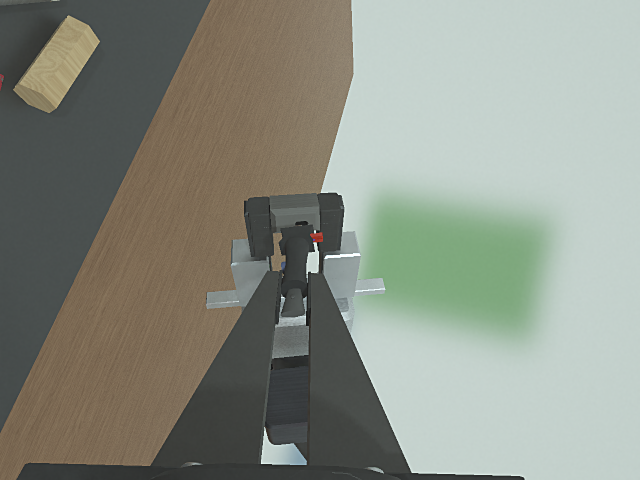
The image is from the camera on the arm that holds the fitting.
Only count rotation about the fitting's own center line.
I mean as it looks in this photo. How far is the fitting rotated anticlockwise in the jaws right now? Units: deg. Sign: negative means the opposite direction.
+13

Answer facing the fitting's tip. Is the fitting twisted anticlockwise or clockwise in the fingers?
clockwise

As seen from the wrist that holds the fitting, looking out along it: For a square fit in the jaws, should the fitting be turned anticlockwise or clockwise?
clockwise
